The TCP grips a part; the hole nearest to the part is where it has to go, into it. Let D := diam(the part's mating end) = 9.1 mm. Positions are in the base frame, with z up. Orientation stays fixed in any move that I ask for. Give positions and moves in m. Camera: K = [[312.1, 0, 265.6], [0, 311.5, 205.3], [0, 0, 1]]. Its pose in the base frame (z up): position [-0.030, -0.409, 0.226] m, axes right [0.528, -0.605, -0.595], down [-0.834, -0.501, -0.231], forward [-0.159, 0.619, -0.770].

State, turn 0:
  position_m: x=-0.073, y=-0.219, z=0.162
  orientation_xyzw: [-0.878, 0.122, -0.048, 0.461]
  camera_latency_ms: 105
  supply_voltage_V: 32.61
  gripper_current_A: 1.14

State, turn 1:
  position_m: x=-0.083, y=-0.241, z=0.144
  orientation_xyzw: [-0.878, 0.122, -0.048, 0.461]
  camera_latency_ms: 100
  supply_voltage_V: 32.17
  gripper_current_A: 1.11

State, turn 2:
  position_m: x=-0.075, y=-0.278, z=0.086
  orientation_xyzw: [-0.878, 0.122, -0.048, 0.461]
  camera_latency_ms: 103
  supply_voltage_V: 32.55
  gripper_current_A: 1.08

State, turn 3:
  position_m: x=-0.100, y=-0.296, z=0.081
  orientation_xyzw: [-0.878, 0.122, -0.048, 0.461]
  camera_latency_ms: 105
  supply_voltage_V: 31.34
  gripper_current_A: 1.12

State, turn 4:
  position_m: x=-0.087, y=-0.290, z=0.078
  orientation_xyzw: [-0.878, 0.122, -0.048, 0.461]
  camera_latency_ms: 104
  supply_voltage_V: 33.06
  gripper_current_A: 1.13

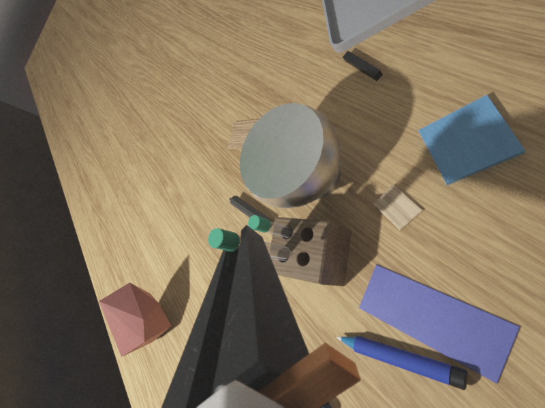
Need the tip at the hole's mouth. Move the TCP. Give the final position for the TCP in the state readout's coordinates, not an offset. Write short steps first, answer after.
Now at x=-0.087, y=-0.290, z=0.078
Move by x=-0.002, y=0.001, z=-0.022
x: -0.087 - 0.002 = -0.089
y: -0.290 + 0.001 = -0.289
z: 0.078 - 0.022 = 0.056
Final answer: x=-0.089, y=-0.289, z=0.056

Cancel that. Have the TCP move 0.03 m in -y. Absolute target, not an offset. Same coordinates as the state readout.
x=-0.087, y=-0.320, z=0.078
